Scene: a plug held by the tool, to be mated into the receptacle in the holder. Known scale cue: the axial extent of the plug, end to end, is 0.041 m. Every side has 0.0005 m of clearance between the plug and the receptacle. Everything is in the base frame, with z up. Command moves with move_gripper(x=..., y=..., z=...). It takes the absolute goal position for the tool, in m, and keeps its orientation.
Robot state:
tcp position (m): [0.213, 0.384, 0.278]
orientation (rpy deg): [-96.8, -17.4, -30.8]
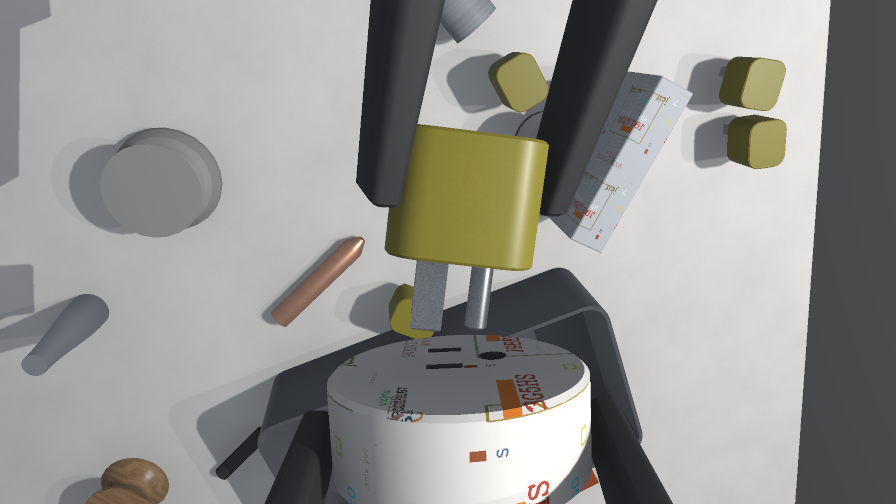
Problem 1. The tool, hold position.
move_gripper(x=0.213, y=0.384, z=0.278)
